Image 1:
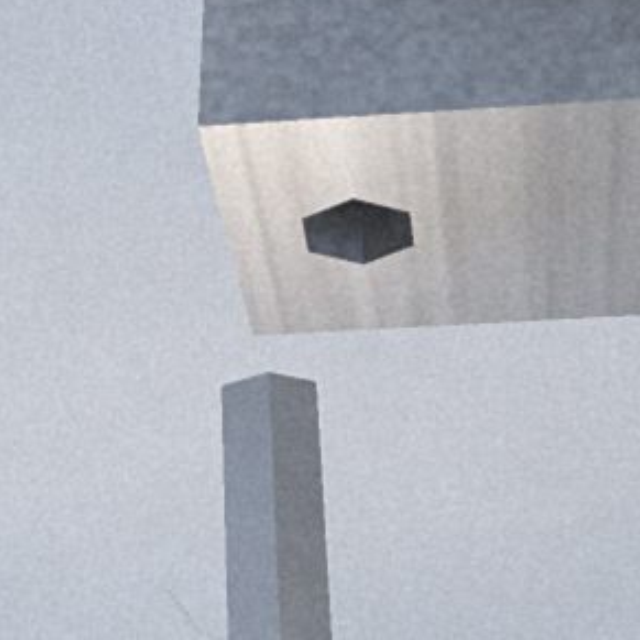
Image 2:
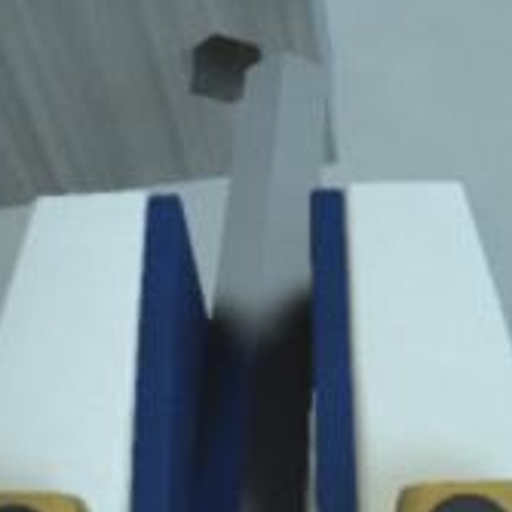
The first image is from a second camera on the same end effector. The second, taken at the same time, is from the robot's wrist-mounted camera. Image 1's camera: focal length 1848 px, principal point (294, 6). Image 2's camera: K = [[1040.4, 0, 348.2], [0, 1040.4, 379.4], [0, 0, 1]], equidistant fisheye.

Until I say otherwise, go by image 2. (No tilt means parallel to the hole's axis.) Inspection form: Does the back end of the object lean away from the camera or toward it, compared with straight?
The back end leans 3° toward the camera.
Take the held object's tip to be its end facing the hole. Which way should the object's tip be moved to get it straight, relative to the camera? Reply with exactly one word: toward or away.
toward
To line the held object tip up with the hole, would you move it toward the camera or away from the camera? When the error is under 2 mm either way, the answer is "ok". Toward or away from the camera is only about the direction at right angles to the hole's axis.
away
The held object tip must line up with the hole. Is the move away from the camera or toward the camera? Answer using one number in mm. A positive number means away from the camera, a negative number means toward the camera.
5.9
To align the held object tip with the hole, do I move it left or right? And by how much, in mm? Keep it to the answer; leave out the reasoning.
left, 5.8 mm
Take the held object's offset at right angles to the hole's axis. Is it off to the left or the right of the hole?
right
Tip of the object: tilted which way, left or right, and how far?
3° to the right
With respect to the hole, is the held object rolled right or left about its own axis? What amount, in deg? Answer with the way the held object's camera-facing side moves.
right, 6°
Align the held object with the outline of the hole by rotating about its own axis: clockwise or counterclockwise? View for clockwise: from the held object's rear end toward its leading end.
counterclockwise
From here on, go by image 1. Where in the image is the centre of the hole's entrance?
(358, 232)
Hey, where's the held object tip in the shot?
(269, 393)
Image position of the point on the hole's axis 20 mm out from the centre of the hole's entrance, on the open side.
(364, 496)
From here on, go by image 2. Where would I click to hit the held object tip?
(286, 85)
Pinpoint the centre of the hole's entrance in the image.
(223, 69)
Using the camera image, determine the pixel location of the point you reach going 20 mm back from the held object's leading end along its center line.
(271, 242)
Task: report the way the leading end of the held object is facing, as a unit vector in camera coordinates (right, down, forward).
[0.01, -0.77, 0.63]
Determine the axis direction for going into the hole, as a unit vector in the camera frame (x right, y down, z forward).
[-0.04, -0.81, 0.59]
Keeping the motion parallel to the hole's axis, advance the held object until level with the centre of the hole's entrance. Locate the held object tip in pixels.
(287, 21)
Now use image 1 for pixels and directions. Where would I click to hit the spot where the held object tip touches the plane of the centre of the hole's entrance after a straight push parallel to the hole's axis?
(270, 271)
